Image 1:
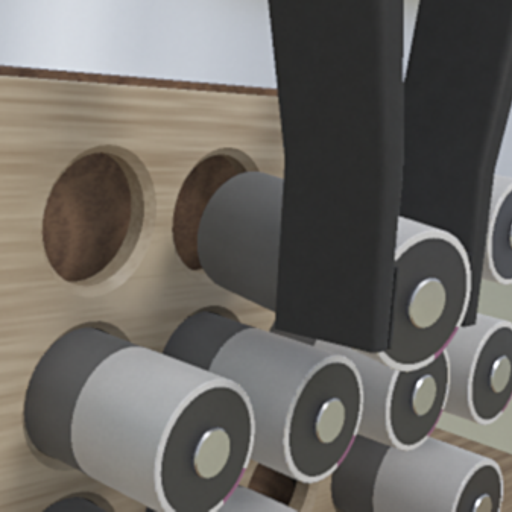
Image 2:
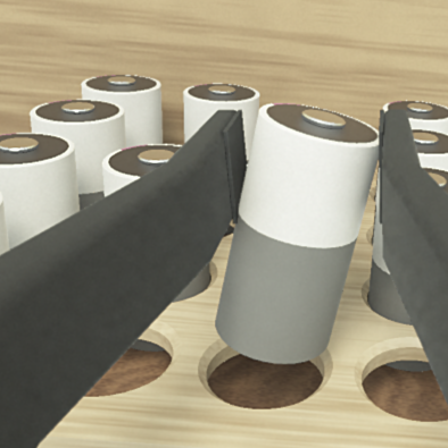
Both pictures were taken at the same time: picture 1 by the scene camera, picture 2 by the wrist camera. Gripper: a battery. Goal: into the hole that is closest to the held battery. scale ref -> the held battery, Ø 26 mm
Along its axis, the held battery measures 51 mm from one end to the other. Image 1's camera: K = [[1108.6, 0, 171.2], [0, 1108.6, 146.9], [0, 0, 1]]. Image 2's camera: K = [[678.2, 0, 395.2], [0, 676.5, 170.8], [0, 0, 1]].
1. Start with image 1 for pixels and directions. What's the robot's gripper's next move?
Swing the battery's tail end 5 deg toward the top of the picture and 9 deg further from the camera, pivoting on its leading end. Shift the battery 1.8 mm toward the top of the picture and 0.6 mm further from the camera. Then push it straight in.
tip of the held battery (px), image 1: (245, 230)
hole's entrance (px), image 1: (220, 215)
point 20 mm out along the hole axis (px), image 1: (292, 233)
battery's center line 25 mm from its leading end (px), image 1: (325, 262)
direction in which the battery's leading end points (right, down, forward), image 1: [-0.58, -0.19, 0.79]
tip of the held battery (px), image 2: (272, 330)
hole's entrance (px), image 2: (266, 364)
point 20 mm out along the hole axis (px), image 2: (269, 288)
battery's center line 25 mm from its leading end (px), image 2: (296, 231)
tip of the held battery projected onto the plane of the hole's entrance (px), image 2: (271, 359)
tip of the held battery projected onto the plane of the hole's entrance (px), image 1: (217, 223)

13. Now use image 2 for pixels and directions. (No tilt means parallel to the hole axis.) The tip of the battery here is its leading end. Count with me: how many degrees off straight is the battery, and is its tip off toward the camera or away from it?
2 degrees, toward the camera.
